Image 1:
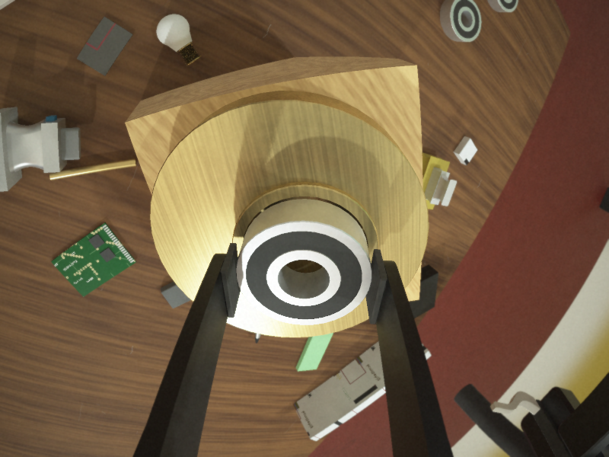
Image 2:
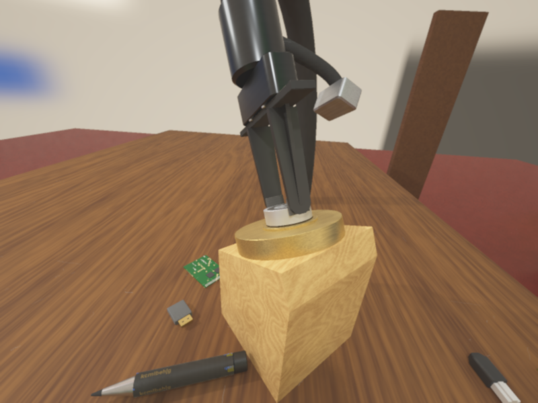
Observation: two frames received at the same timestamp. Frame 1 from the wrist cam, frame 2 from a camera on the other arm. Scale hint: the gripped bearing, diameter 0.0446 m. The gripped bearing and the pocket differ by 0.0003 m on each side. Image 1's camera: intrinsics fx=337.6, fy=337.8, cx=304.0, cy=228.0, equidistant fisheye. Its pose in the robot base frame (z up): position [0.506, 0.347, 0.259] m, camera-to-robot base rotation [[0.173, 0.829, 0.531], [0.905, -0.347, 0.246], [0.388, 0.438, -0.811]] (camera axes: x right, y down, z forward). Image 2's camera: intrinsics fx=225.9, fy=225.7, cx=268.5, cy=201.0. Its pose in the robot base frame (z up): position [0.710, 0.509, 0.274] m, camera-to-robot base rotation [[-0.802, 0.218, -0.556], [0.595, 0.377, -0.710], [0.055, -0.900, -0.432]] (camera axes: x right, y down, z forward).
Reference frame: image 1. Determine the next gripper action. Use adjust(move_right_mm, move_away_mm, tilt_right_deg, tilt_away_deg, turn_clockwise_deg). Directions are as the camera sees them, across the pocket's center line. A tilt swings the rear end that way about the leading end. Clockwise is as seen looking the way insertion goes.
adjust(0.0, -0.1, 0, 0, 0)
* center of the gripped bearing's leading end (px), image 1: [305, 254]
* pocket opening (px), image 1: [305, 252]
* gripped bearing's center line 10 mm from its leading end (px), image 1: [304, 272]
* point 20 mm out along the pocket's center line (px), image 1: [303, 291]
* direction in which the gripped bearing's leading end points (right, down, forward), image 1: [0.04, -0.54, 0.84]
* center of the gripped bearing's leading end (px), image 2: [289, 219]
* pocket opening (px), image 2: [289, 220]
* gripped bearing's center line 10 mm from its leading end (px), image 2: [287, 209]
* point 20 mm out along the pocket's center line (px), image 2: [285, 200]
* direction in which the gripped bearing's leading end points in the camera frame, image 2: [0.20, 0.98, 0.08]
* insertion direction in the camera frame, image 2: [0.20, 0.98, 0.09]
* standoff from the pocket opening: 1.0 mm
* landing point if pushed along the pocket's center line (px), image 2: [289, 220]
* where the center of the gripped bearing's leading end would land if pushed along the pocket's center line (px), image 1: [305, 252]

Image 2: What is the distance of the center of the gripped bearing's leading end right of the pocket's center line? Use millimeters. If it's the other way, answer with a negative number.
-0.1
